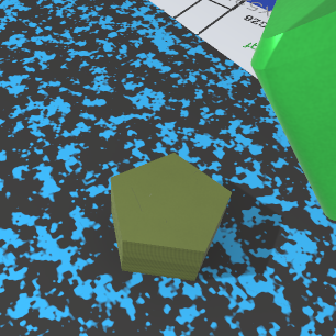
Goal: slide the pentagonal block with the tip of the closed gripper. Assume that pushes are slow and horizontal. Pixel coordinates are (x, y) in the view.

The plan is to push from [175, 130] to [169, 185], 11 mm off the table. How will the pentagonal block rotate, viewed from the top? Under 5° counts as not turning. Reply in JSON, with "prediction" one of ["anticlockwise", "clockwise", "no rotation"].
{"prediction": "no rotation"}
